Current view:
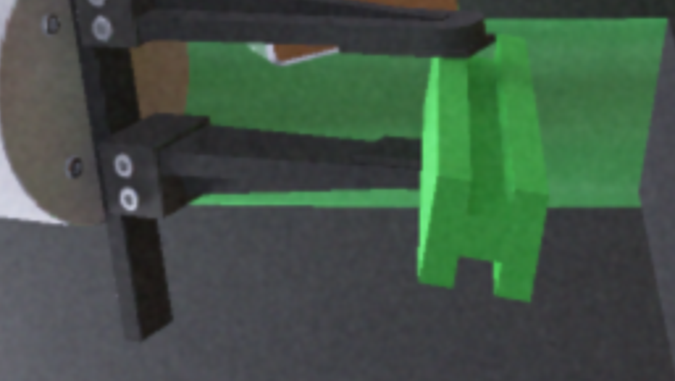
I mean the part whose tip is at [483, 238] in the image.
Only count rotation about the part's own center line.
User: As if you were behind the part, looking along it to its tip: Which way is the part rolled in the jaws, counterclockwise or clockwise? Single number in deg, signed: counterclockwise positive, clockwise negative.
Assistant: 17
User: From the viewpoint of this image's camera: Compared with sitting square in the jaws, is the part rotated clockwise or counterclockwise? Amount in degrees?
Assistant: clockwise, 17°
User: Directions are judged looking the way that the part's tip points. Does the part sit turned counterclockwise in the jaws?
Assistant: yes
